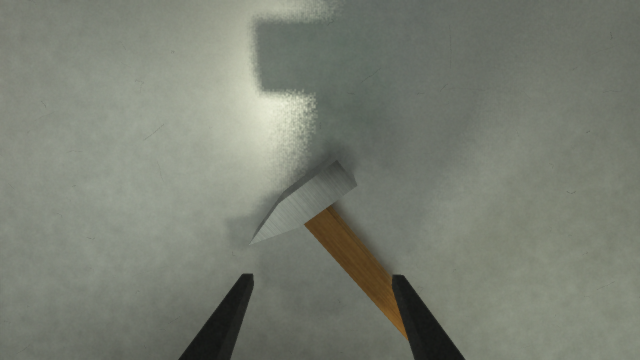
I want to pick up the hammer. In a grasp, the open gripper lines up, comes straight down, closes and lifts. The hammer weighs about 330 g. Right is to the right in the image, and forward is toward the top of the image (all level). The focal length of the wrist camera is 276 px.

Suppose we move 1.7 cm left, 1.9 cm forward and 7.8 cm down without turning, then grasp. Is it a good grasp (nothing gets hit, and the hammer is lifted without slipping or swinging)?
No
